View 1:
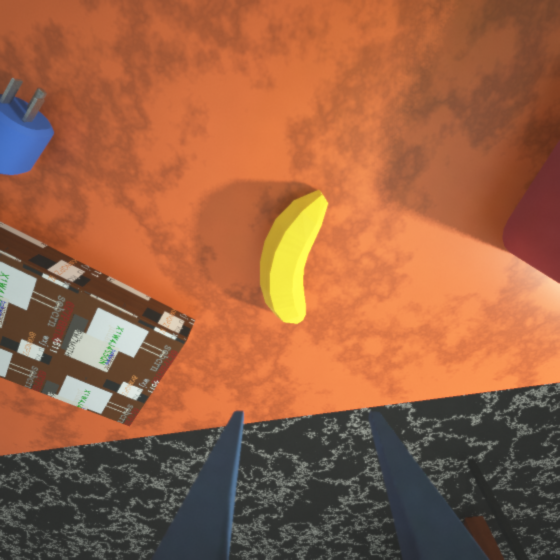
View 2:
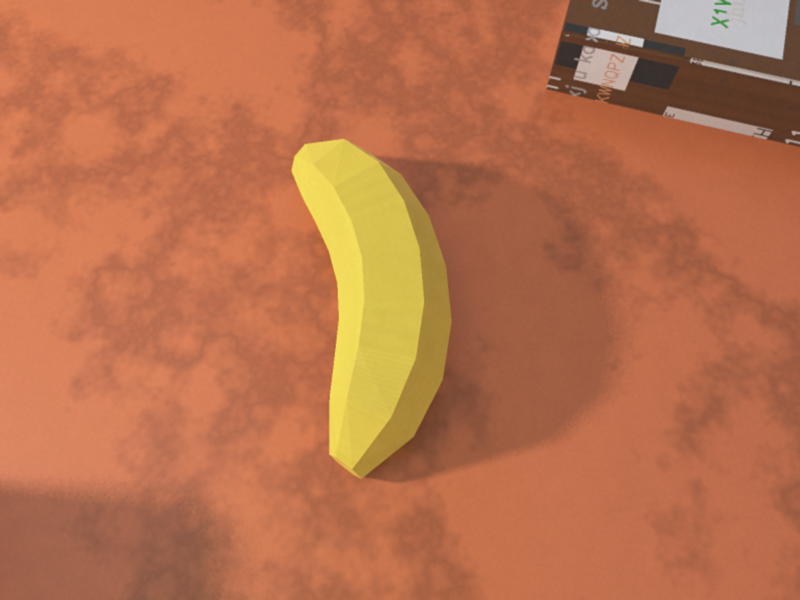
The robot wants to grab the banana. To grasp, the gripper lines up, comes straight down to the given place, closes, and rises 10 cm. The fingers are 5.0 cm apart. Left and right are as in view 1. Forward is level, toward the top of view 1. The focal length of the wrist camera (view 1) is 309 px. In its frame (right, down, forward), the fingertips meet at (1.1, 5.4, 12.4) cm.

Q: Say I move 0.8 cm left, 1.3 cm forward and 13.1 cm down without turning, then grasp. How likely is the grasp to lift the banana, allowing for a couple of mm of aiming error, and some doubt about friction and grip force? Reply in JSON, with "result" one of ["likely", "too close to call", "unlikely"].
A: {"result": "likely"}

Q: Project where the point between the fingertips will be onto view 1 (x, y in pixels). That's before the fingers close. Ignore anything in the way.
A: (284, 252)
